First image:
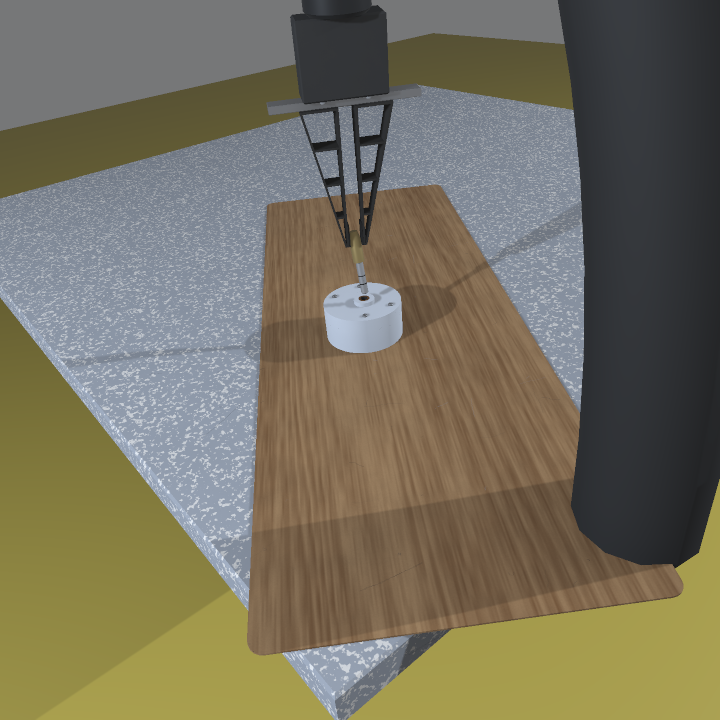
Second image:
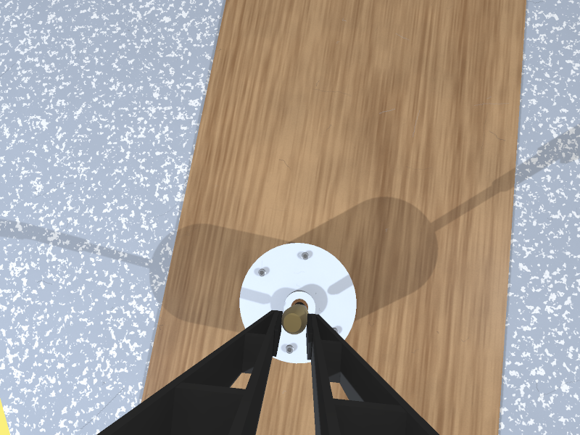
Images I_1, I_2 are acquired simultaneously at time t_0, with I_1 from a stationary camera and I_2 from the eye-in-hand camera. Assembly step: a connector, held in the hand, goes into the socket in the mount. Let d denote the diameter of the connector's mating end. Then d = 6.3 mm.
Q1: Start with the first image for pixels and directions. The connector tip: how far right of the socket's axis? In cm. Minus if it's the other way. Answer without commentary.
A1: 0.14
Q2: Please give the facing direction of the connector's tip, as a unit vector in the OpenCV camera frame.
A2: [0.18, 0.87, 0.45]
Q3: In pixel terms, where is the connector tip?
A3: (365, 293)
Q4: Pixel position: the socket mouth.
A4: (363, 298)
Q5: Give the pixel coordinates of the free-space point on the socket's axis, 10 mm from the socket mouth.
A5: (363, 288)
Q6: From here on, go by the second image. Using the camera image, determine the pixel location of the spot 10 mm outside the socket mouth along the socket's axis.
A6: (299, 311)
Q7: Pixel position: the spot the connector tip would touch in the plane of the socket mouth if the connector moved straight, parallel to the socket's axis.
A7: (301, 308)
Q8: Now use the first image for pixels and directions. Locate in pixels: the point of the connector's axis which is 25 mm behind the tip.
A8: (360, 266)
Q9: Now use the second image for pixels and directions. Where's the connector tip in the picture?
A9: (301, 310)
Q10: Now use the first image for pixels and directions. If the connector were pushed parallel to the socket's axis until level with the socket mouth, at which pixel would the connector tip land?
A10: (365, 298)
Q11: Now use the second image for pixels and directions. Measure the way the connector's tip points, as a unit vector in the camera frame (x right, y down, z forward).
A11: [0.10, 0.26, 0.96]
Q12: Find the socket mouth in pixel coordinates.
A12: (299, 307)
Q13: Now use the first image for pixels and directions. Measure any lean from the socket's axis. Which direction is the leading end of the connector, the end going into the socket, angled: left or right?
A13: right
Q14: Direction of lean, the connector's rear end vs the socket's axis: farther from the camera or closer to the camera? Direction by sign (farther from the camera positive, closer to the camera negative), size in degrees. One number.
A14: 7.0
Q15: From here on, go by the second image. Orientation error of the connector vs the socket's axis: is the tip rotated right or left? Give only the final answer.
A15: Right
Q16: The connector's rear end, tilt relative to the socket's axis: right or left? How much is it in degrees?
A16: 3.8° left
